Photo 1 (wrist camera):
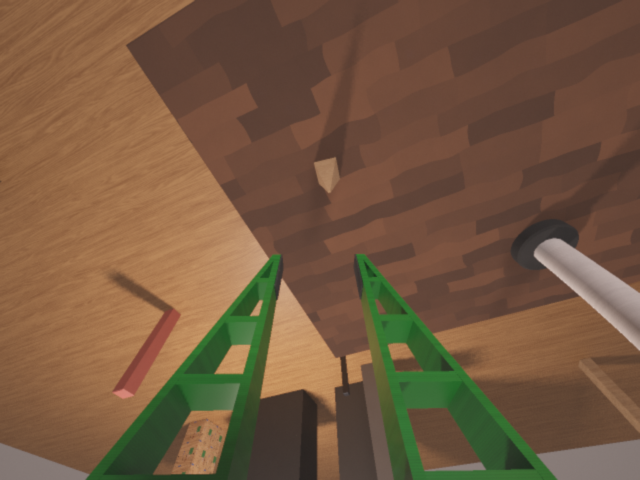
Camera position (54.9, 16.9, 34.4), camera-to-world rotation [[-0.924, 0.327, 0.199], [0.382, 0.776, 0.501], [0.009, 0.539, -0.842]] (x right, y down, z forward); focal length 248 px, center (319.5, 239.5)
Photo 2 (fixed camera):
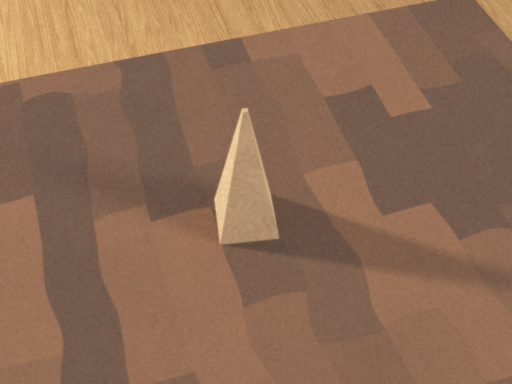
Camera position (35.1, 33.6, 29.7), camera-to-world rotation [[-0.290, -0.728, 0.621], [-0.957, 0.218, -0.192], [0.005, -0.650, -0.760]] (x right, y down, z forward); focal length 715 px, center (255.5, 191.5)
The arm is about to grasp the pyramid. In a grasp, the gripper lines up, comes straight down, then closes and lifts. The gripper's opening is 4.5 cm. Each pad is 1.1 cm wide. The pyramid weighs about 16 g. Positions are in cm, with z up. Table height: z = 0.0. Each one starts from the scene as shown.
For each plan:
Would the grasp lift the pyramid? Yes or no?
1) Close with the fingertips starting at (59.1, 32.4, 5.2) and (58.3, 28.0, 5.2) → No
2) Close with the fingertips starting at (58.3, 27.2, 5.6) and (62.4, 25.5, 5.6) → No
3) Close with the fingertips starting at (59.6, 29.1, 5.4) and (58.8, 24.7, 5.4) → No
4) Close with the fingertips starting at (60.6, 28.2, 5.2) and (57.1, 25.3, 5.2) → No
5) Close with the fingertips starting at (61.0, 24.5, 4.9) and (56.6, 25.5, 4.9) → No
